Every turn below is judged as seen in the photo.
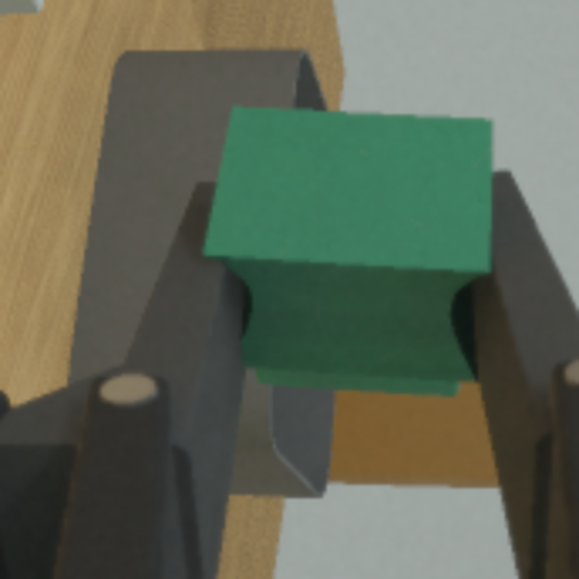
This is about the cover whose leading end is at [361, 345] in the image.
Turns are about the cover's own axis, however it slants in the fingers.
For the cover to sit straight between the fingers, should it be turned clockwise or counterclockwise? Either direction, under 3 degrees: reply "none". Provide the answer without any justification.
counterclockwise
